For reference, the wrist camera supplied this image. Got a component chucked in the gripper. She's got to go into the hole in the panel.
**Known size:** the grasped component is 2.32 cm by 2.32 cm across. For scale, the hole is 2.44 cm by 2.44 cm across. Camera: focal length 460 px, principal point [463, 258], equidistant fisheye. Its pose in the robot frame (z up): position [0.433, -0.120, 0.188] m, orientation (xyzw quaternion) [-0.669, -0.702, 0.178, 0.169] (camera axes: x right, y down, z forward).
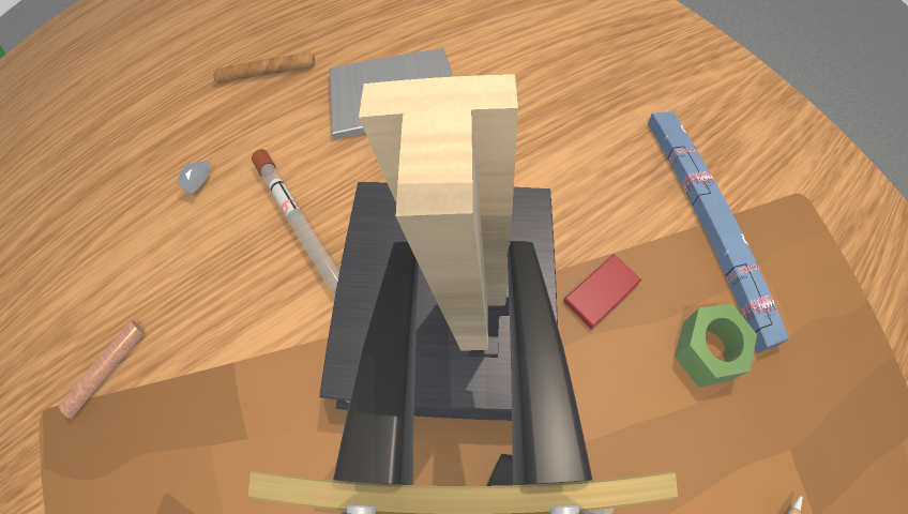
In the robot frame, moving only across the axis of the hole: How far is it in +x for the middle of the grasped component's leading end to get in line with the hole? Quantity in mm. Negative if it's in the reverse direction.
+1

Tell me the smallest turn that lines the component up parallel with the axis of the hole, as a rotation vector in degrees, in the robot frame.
[-3, -9, 0]

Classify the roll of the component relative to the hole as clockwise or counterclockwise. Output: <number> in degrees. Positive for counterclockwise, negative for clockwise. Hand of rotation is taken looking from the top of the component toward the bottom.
+3

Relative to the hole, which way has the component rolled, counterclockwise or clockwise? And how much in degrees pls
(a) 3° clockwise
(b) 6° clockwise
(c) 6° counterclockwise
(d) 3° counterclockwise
d

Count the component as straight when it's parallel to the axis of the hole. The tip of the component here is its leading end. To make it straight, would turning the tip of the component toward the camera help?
Yes

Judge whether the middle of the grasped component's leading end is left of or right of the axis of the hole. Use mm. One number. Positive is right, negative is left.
-4

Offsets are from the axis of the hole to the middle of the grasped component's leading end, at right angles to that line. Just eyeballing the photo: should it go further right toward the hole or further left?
It should go further right.

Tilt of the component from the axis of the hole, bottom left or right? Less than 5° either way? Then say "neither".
neither

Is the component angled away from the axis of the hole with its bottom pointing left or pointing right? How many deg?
3° right

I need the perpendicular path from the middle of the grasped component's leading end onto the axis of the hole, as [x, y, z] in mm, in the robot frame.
[1.1, 3.8, 0.0]

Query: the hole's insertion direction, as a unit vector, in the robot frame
[0.00, 0.00, -1.00]

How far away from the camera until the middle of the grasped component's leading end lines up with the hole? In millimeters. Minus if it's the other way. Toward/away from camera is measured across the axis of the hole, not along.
-1
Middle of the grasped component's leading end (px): [474, 319]
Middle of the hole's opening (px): [484, 325]
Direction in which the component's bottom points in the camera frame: [0.07, 0.34, 0.94]
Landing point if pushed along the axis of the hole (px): [474, 322]
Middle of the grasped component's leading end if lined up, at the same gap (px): [484, 322]
